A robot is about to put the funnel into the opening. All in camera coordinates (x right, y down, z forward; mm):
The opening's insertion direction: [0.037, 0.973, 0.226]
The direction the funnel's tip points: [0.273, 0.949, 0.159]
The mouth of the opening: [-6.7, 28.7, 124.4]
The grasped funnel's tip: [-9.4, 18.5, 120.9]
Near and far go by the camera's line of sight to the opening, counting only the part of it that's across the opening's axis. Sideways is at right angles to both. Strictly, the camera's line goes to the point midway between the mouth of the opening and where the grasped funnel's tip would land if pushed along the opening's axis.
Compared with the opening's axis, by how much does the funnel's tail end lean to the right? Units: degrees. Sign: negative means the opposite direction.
-13

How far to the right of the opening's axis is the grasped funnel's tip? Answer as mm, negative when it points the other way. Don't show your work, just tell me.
-2.4

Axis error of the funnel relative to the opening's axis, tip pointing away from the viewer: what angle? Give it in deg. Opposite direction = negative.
-5
